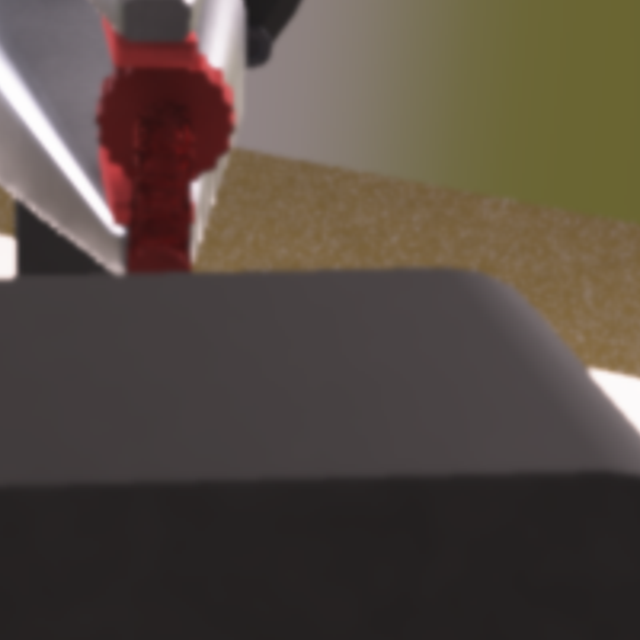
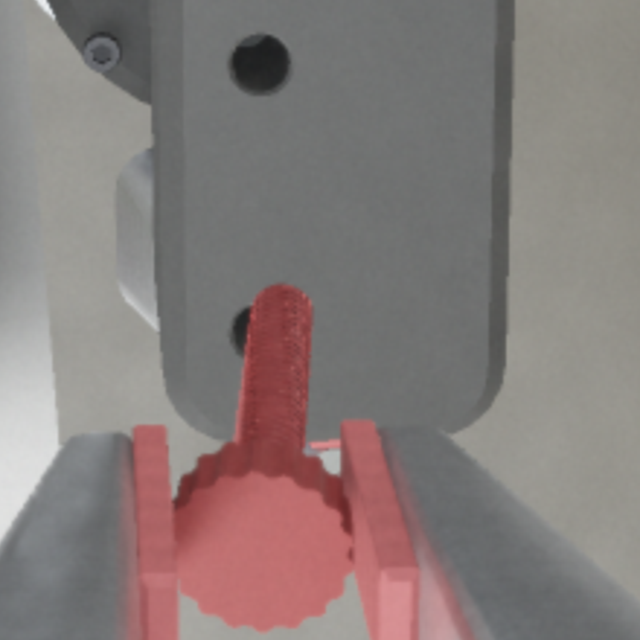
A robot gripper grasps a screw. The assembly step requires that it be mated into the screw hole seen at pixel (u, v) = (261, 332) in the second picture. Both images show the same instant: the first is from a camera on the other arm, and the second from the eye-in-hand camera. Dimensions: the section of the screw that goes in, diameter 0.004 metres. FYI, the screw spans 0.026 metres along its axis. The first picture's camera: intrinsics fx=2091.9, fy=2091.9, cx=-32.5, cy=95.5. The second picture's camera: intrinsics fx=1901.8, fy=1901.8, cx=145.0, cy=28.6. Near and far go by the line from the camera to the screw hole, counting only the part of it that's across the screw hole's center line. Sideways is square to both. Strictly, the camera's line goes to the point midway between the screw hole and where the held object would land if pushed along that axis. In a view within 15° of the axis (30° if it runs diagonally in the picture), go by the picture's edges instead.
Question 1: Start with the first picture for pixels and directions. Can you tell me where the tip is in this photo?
(158, 278)
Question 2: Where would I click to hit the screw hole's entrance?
(359, 392)
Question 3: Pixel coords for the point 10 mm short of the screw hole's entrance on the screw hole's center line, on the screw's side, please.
(318, 322)
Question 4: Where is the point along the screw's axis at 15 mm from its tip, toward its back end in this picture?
(163, 171)
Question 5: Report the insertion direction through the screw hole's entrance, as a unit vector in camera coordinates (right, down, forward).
[0.04, 0.25, -0.97]
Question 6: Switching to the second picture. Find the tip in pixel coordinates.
(282, 309)
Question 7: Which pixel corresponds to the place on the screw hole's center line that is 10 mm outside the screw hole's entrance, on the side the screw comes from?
(273, 384)
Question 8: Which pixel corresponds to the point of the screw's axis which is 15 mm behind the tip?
(270, 437)
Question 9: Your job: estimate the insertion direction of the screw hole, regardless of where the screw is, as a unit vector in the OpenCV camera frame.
[-0.02, -0.20, 0.98]
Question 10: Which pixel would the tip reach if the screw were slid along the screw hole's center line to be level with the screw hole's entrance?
(259, 228)
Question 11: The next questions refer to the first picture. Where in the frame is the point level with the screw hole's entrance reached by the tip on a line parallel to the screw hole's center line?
(203, 394)
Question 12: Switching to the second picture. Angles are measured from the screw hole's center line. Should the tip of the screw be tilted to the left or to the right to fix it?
The tip should be tilted to the left.
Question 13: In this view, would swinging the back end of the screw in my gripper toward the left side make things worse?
Yes
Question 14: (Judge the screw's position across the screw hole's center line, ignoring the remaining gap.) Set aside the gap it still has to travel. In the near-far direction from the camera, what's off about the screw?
It's too near the camera.
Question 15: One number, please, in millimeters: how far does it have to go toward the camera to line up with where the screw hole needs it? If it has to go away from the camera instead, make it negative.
-7.8 mm
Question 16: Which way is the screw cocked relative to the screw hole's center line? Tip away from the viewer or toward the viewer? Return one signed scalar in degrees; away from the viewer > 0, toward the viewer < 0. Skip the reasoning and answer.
-7
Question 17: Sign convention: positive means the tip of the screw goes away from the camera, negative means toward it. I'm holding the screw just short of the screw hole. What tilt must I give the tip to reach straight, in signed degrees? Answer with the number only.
7
